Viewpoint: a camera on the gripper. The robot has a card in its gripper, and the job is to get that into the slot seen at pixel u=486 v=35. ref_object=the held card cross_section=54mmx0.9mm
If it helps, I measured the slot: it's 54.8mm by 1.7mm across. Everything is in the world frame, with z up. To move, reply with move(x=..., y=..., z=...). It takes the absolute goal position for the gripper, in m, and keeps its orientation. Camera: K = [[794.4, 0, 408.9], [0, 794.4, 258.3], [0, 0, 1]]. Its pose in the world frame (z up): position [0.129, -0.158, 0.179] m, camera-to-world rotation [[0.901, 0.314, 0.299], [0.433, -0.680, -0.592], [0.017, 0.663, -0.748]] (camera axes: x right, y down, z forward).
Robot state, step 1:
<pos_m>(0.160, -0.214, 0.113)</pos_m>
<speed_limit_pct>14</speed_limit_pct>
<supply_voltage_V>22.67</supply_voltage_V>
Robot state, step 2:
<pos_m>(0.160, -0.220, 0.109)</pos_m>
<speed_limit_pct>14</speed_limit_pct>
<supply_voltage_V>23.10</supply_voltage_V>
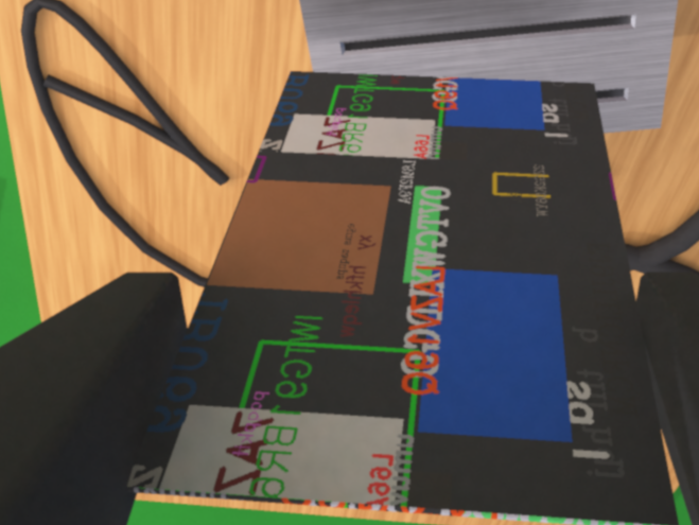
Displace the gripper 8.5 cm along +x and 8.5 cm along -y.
move(x=0.245, y=-0.305, z=0.109)
